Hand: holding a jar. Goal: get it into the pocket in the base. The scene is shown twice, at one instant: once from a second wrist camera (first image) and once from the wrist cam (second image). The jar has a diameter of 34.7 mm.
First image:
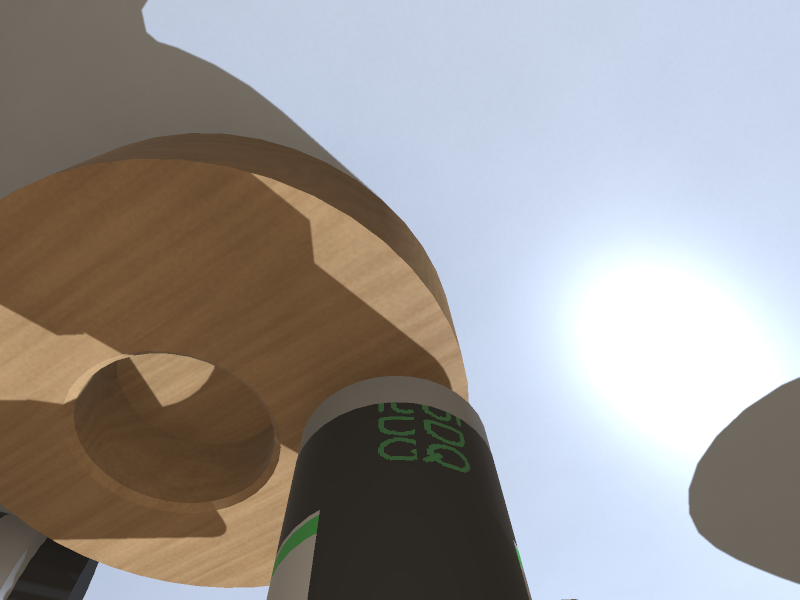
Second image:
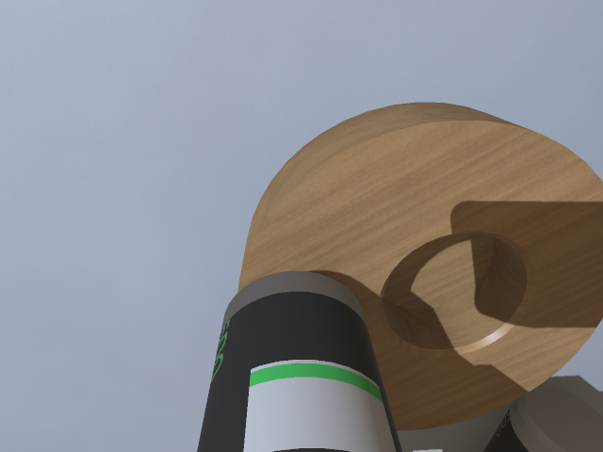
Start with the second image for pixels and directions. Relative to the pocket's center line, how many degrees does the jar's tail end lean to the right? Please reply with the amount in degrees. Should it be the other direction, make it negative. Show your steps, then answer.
Leading end at x=293, y=322
30 mm back along its center line: x=298, y=441
If it were straight, that would be at x=297, y=438
The difference has a component of 0.0 px to the left
At about 5.43 px/mm, that's 0.0 / 5.43 = 0.0 mm
Its tail end leans asin(0.0 / 30) = 0° that way
Final answer: 0
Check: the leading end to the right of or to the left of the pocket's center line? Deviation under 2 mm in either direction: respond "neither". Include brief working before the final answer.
Leading end at x=293, y=322, pocket at x=456, y=299
Gap along the axis ≈ 5.2 mm
Pushed straight in, it lands at x=293, y=309
Its miss has a component of 157.4 px to the left
Scale that way ≈ 3.82 px/mm
Offset = 157.4 / 3.82 = 41.2 mm
Final answer: Left
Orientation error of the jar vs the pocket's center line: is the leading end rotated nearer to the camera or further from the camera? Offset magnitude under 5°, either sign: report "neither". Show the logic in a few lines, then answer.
Leading end at x=293, y=322
30 mm back along its center line: x=298, y=441
If it were straight, that would be at x=297, y=438
The difference has a component of 2.8 px further from the camera
At about 3.74 px/mm, that's 2.8 / 3.74 = 0.7 mm
Its tail end leans asin(0.7 / 30) = 1° that way, so its leading end points nearer to the camera
Final answer: neither
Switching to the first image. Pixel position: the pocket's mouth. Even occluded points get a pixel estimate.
x=174, y=439
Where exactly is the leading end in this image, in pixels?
x=394, y=446
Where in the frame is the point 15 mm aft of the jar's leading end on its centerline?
x=396, y=511
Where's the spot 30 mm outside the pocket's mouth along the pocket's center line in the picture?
x=98, y=587
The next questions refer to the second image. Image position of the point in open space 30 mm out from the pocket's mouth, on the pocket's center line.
x=520, y=398
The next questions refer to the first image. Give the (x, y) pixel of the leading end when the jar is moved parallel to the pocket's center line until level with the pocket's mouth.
x=393, y=427
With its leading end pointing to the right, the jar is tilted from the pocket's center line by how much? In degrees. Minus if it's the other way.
1
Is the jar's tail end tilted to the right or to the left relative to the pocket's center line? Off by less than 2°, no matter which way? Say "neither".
neither
